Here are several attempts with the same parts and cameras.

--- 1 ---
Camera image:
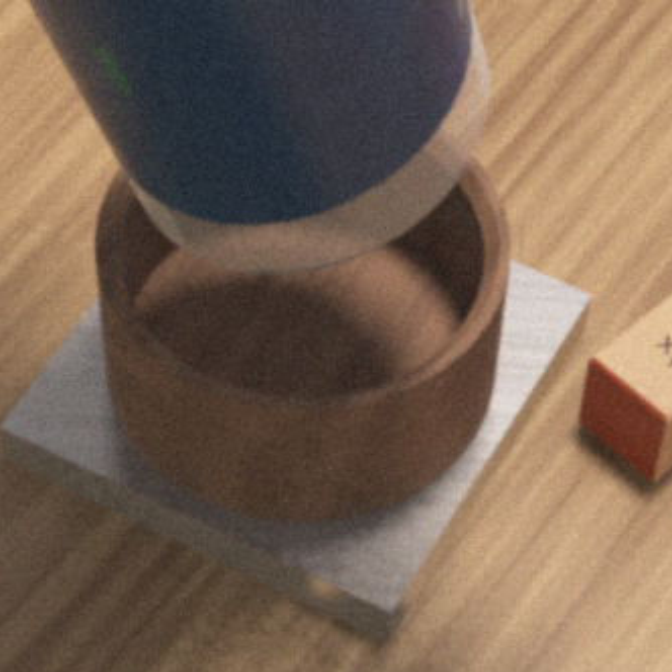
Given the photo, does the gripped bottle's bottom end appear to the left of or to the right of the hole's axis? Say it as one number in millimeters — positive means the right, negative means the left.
0.7
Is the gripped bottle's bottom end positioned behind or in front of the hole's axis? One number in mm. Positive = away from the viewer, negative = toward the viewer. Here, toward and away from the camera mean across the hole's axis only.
0.2
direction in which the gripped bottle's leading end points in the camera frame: [0.26, 0.39, 0.88]

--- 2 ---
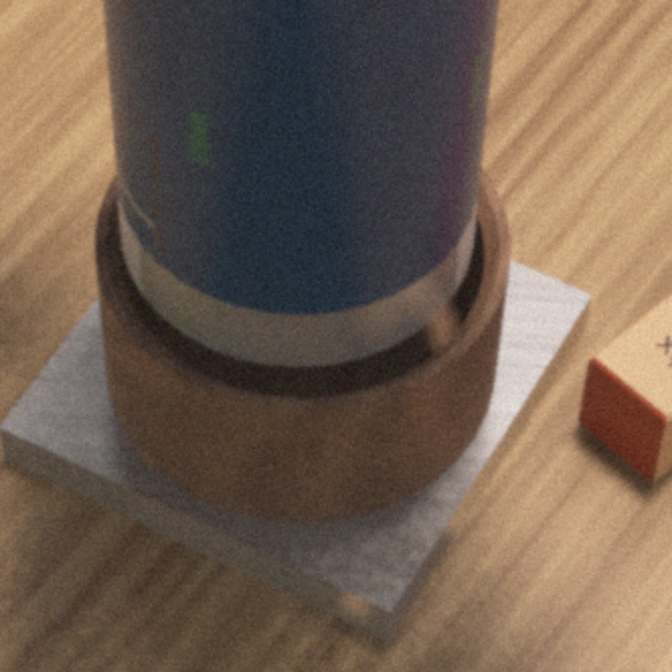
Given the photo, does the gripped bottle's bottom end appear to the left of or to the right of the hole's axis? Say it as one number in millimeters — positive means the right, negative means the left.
-0.8
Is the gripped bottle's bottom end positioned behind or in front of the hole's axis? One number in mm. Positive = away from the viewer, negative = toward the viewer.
0.6
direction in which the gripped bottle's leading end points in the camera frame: [-0.02, 0.49, 0.87]

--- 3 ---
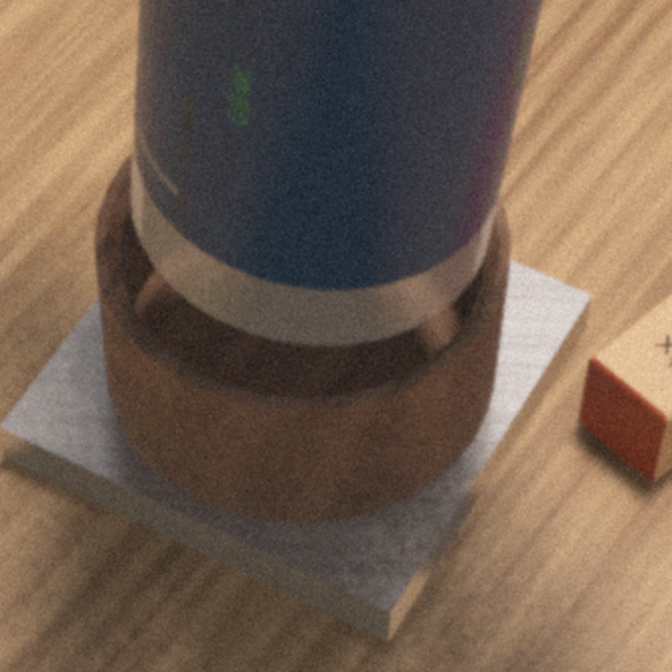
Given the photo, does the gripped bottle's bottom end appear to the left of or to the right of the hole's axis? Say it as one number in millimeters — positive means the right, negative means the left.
1.1
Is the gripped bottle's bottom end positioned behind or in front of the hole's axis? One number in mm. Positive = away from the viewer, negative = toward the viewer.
-2.3
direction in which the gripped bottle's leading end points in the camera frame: [-0.09, 0.51, 0.86]

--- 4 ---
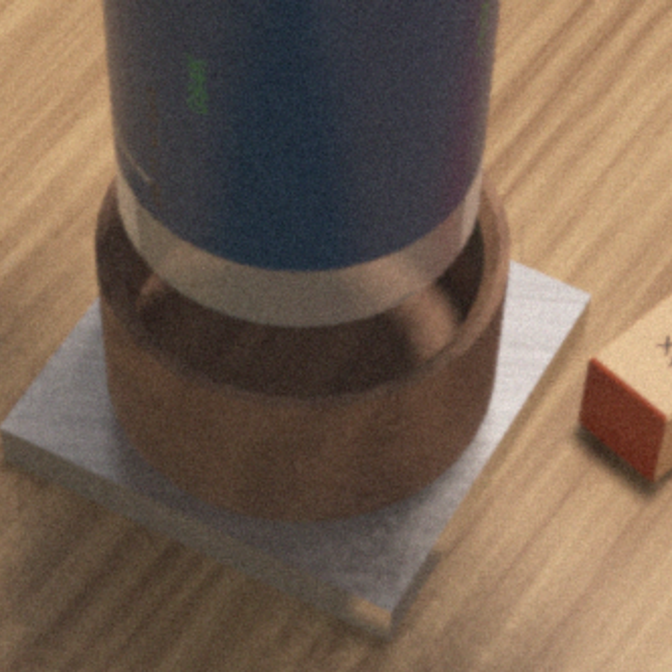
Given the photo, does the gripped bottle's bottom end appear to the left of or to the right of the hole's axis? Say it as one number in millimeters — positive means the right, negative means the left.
-0.7
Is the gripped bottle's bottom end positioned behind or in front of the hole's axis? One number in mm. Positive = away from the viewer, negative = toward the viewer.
-0.8
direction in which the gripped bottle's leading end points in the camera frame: [-0.02, 0.49, 0.87]

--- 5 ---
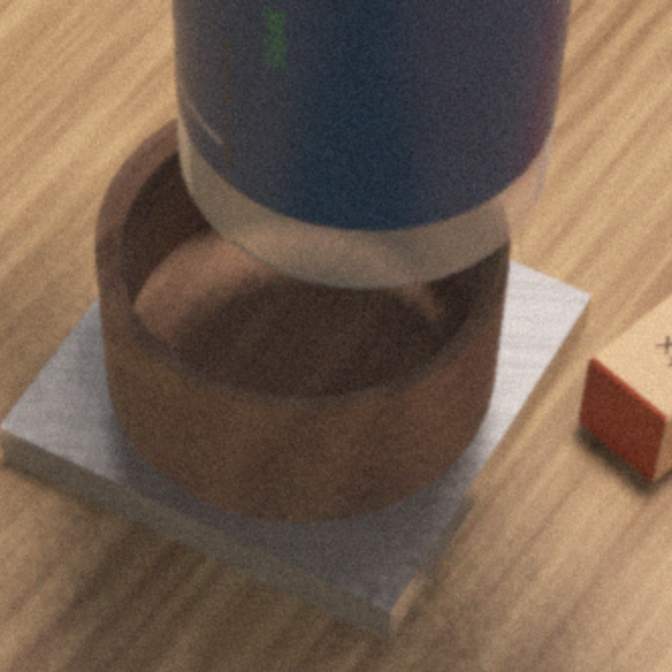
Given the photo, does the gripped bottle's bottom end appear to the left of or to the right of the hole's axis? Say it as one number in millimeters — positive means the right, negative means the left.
8.3
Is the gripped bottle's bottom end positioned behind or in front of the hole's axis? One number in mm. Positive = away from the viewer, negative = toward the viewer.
-0.8
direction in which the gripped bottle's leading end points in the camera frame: [-0.02, 0.49, 0.87]

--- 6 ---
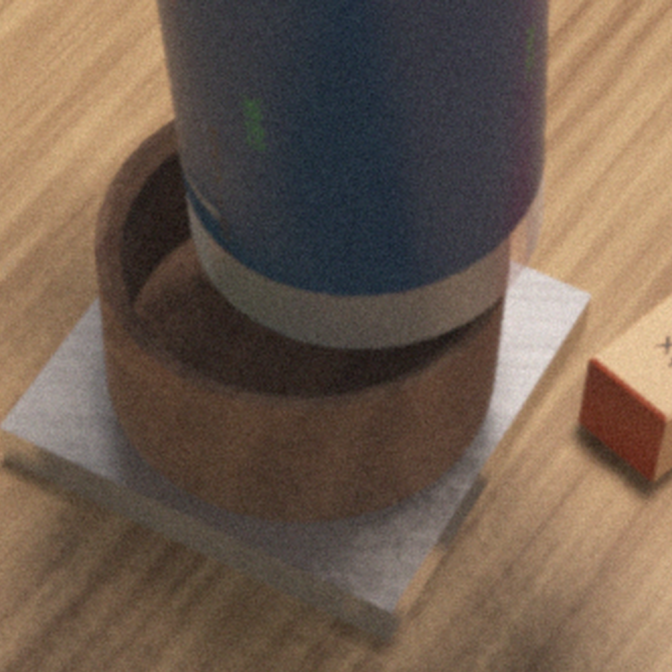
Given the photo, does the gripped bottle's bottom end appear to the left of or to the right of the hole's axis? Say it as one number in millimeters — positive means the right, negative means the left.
9.2
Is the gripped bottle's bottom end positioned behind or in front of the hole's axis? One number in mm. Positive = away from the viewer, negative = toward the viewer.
3.3
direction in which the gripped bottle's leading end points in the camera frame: [0.06, 0.49, 0.87]

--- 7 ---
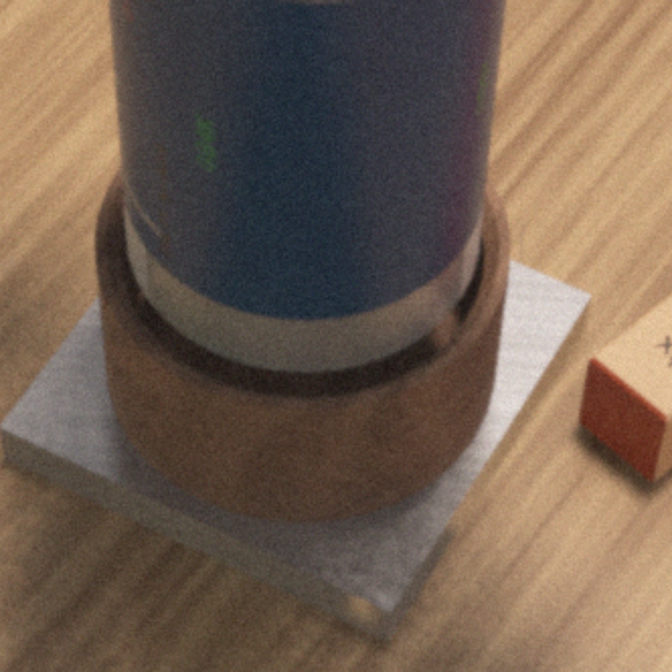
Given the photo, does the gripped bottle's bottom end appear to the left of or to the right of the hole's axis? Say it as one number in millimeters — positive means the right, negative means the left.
0.0
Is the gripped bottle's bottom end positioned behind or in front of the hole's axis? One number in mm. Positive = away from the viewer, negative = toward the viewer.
0.0
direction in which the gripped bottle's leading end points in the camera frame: [-0.02, 0.49, 0.87]

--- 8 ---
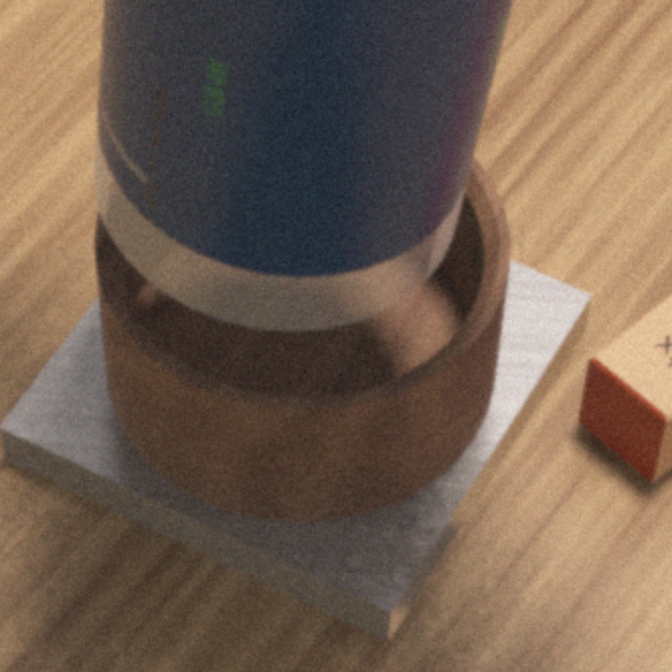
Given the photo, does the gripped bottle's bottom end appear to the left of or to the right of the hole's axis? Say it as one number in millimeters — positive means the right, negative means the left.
-3.9
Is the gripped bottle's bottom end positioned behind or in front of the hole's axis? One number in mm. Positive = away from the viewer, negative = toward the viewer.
-3.3
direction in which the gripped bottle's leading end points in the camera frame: [-0.12, 0.47, 0.87]
